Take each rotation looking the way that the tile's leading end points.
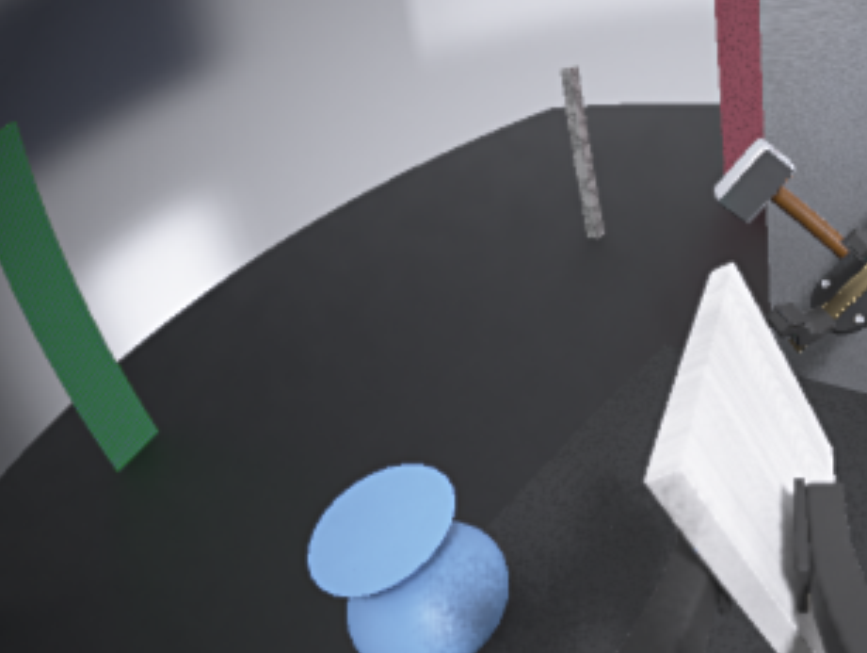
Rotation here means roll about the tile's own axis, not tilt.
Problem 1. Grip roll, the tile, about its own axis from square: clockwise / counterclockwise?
Counterclockwise
